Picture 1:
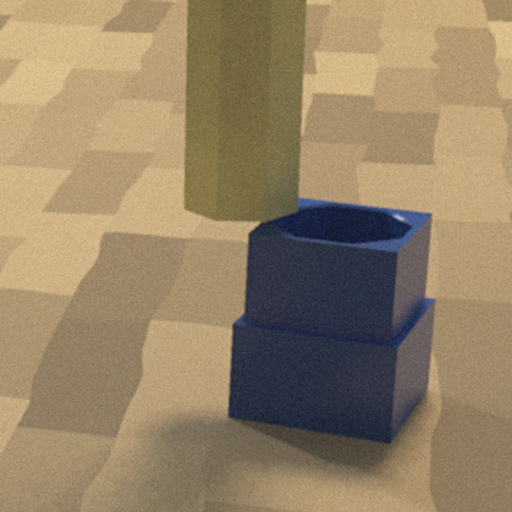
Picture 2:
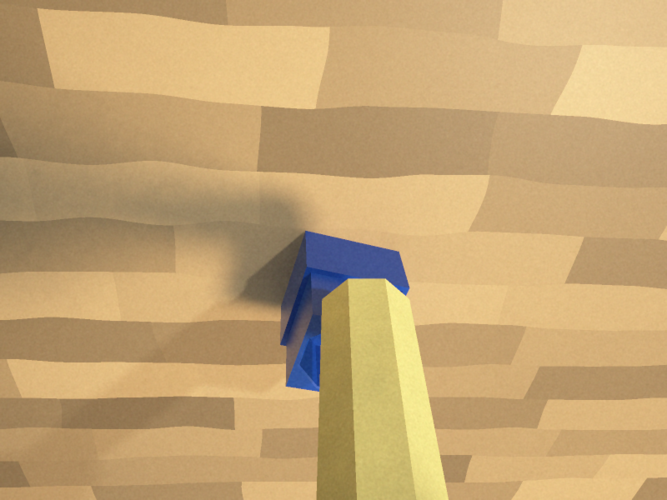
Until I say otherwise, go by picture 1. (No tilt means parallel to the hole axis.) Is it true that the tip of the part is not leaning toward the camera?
Yes
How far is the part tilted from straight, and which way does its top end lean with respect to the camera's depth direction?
3.6 degrees, top end toward the camera
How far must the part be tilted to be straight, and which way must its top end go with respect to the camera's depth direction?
3.6 degrees, top end away from the camera
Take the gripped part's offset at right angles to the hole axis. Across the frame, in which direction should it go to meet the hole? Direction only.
right
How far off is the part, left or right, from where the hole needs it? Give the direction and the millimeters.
22.9 mm left
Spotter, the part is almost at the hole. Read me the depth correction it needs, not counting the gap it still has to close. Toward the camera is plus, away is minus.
+3.8 mm
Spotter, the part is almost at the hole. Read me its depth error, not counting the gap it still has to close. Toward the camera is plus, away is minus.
-3.8 mm
